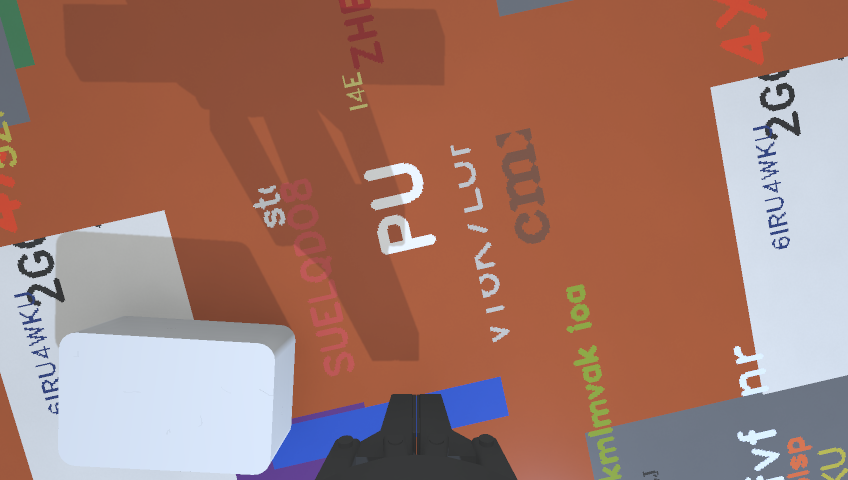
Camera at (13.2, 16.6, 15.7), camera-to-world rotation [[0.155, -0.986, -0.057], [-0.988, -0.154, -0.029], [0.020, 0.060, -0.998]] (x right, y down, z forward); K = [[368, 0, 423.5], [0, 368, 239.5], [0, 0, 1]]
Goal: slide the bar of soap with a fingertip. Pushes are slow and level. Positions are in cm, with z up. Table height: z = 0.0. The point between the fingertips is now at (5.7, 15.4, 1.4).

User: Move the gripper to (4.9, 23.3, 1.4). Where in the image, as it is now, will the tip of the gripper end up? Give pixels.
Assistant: (215, 398)

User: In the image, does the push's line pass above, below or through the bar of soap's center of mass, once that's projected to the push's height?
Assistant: Through it

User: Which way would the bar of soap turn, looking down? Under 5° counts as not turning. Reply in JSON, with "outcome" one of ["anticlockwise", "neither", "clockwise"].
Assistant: {"outcome": "neither"}
